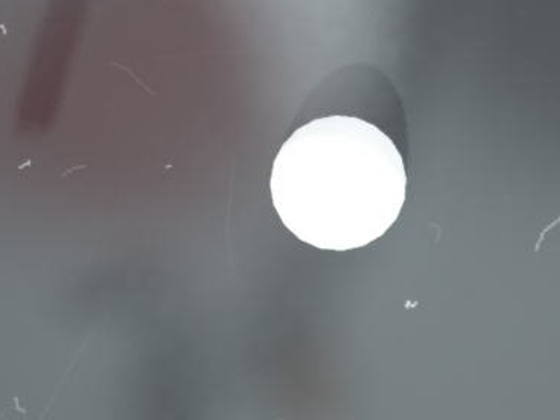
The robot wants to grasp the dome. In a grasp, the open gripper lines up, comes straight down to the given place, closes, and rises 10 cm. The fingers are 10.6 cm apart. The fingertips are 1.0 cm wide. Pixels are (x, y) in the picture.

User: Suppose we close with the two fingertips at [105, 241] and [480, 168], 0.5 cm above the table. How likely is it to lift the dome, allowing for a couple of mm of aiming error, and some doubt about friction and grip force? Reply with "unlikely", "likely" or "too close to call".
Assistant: likely
